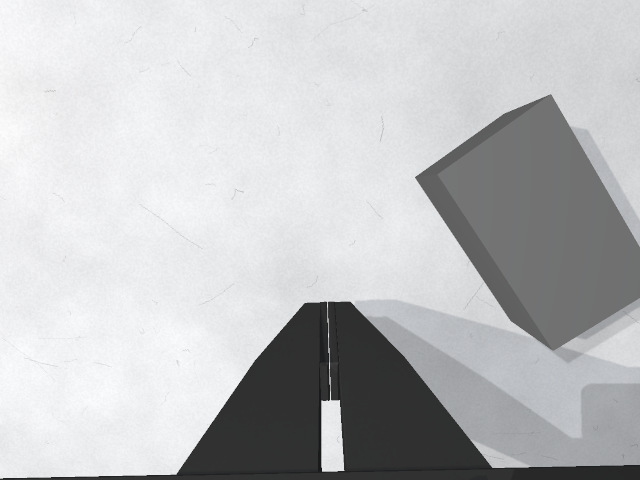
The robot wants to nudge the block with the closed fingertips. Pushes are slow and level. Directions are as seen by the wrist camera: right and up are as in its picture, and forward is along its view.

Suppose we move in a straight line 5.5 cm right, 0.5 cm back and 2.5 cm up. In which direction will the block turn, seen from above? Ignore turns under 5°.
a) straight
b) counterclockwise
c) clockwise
a
